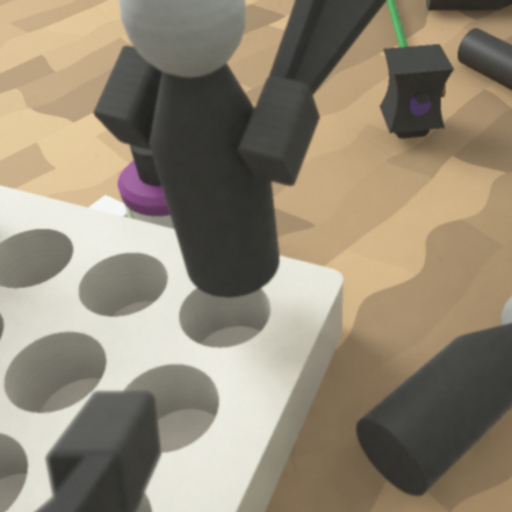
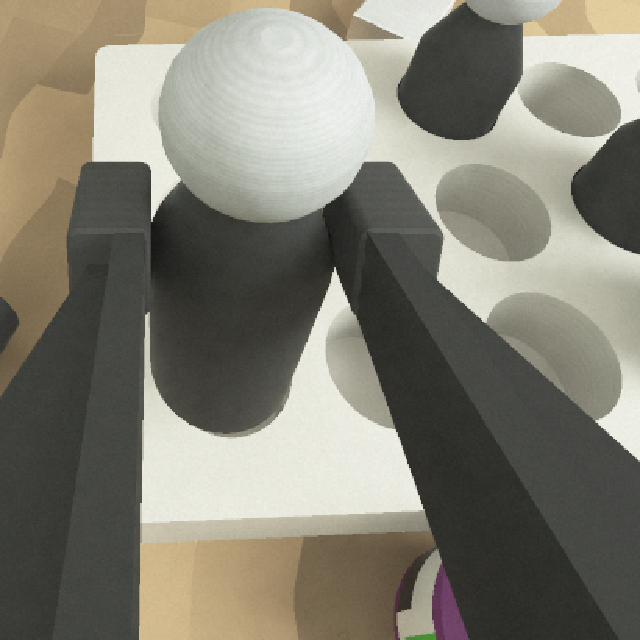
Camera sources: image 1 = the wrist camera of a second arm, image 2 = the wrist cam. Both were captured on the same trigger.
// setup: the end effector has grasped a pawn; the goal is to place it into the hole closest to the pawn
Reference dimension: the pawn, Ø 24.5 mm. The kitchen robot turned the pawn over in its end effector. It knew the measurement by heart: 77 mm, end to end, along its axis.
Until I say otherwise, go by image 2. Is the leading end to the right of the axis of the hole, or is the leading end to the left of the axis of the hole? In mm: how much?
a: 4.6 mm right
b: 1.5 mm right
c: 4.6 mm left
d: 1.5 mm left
d
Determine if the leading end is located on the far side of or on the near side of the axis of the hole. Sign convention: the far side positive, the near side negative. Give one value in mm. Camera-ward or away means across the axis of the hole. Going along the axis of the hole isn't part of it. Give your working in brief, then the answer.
Image 2: leading end at (220, 358), hole at (226, 365)
Image 1: leading end at (233, 262), hole at (224, 311)
Let g be the gap along the axis, d the offset away from image 2's camera, and s the offset to the right in image 2
s ≈ -1.5 mm
In image 2 it looks 0.8 mm out along the axis: 0.33 g + 0.94 d + 0.01 s = 0.8
In image 1 it looks 12.0 mm out along the axis: 0.66 g - 0.44 d + 0.61 s = 12.0
Solving: g = 16.3 mm, d = -4.9 mm
So: -4.9
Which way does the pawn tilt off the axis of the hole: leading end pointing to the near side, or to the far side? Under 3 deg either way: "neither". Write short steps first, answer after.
If it were straight, the pawn would be seen about 20° from end-on
It's seen about 21° from end-on
Its back end leans 21 - 20 = 1° to the far side, so its leading end points to the near side
So: neither
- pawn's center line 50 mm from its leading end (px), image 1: (199, 90)
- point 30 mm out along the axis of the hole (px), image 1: (208, 231)
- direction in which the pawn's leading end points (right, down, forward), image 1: [0.01, 0.61, 0.79]
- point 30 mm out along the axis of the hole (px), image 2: (242, 303)
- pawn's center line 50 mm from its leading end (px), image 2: (248, 199)
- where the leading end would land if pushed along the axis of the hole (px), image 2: (213, 387)
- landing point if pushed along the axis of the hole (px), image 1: (240, 303)
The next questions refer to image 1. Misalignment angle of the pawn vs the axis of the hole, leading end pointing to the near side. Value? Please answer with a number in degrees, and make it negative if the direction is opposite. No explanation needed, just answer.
-2
